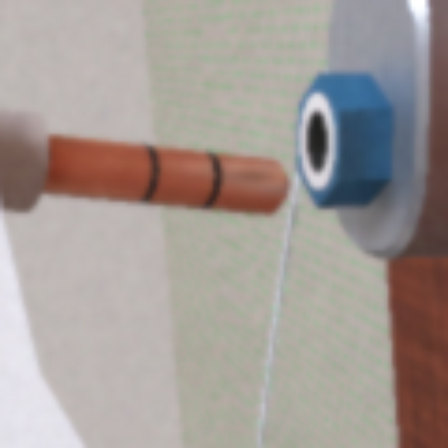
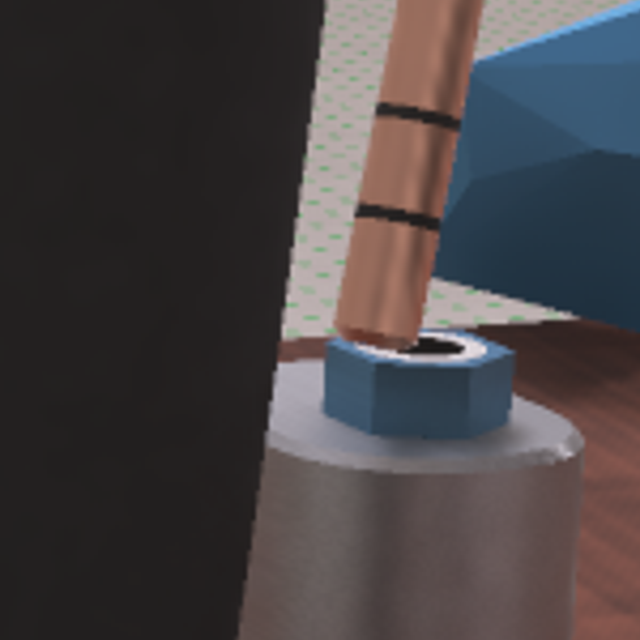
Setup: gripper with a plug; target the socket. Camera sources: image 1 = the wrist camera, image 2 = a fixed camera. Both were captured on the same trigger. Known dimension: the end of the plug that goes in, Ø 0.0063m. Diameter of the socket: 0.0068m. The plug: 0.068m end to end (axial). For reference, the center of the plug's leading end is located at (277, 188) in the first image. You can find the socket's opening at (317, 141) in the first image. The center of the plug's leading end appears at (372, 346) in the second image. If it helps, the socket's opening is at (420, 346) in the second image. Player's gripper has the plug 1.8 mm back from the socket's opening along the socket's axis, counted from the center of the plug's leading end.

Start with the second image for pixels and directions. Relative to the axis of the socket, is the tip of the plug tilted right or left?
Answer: left
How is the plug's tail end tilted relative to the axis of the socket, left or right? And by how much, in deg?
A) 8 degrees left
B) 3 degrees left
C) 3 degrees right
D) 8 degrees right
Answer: D
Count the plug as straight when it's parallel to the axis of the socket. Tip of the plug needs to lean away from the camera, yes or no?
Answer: Yes
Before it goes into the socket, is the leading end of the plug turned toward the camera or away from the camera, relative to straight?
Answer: toward
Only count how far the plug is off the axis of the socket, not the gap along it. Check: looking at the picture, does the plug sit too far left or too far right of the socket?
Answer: Too far left
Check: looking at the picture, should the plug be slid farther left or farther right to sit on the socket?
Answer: Farther right
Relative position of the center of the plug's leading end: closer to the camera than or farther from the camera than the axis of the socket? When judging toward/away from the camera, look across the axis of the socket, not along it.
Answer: closer
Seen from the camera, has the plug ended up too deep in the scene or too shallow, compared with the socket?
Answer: Too shallow
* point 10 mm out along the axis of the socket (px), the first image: (223, 144)
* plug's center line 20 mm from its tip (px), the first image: (115, 171)
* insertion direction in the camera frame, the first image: [1.00, -0.04, 0.06]
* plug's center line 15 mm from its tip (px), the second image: (412, 145)
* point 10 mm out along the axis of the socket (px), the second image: (428, 216)
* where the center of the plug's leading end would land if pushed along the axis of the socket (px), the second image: (371, 370)
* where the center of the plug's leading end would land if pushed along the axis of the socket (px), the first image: (292, 187)
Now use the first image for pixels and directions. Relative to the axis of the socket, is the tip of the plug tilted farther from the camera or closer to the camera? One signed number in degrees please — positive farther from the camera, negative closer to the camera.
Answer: 15
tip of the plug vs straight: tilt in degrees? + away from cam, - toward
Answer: +15°
